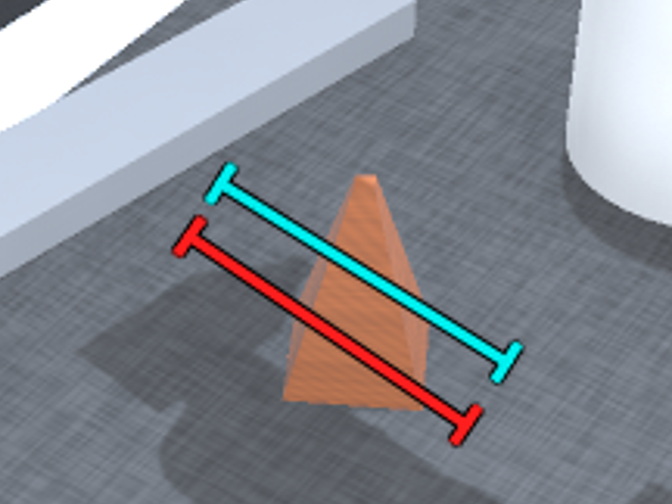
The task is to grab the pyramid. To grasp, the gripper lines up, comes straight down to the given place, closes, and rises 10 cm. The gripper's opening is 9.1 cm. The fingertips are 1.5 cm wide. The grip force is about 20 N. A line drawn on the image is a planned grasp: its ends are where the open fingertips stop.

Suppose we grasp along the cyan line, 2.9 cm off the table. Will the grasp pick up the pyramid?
Yes
